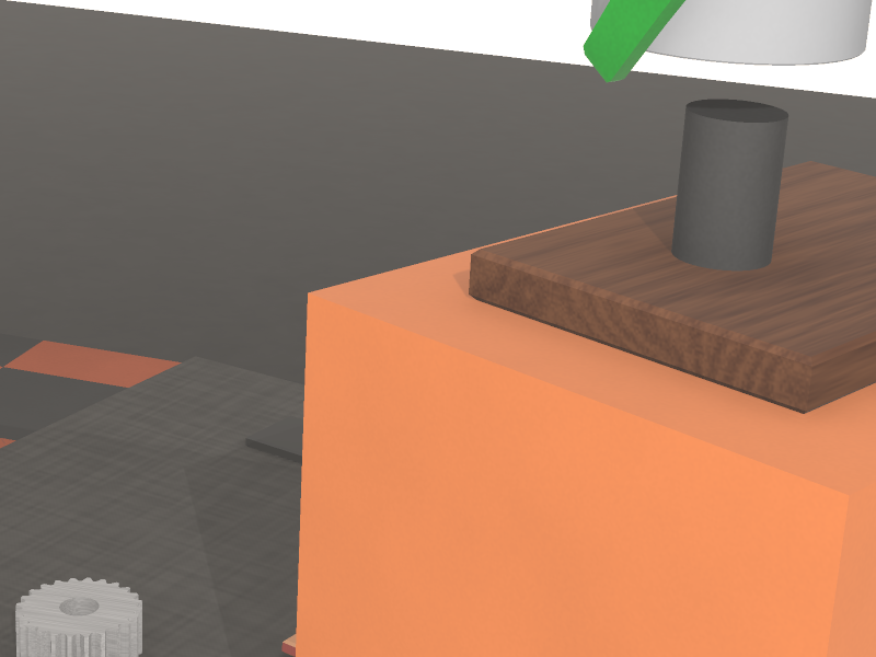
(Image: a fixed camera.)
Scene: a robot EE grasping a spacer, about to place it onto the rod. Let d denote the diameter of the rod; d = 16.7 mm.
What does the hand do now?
Shift the spacer 3.0 mm right and 2.2 mm toward the camera. Then push it straight on.
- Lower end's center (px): (726, 37)
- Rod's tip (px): (737, 110)
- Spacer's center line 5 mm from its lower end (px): (729, 6)
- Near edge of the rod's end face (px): (736, 121)
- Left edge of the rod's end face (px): (685, 105)
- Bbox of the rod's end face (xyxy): [685, 99, 788, 122]
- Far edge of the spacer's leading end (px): (729, 14)
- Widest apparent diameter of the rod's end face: 103 px
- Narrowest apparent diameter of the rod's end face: 22 px
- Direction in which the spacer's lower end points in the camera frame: [-0.06, 0.94, 0.33]
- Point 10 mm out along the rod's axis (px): (743, 49)
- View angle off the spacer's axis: 80°
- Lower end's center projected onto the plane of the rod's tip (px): (719, 106)
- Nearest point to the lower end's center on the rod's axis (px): (744, 41)
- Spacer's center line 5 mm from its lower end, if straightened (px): (729, 6)
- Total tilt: 0°
